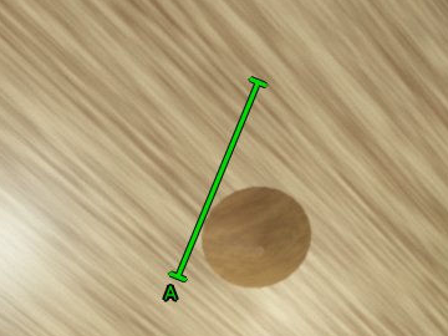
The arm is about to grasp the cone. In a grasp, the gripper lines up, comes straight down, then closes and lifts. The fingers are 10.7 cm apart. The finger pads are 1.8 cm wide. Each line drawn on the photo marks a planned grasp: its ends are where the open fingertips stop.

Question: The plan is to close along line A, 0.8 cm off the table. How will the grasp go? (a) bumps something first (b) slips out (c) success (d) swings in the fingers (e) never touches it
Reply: e
